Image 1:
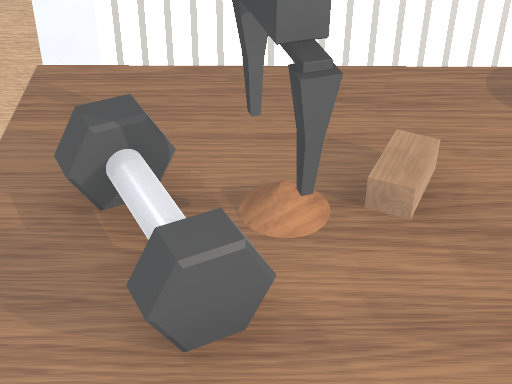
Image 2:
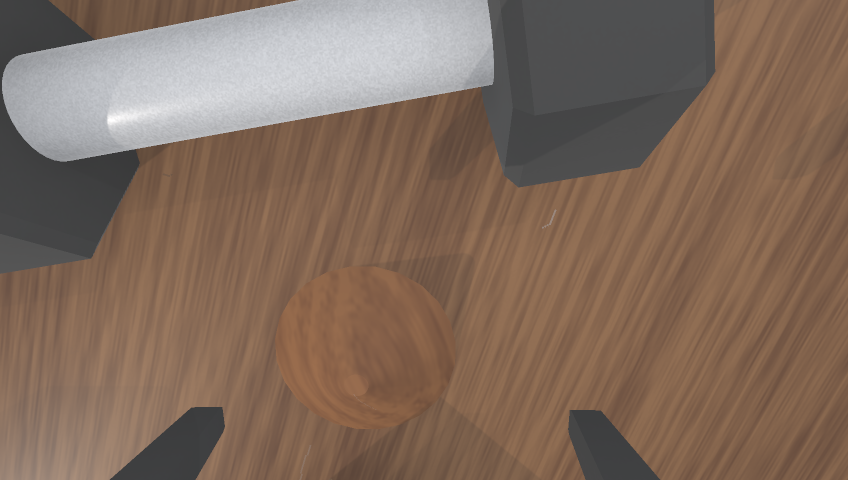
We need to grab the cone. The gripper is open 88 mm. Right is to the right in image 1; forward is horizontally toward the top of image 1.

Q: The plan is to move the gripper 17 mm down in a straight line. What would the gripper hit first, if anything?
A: Nothing
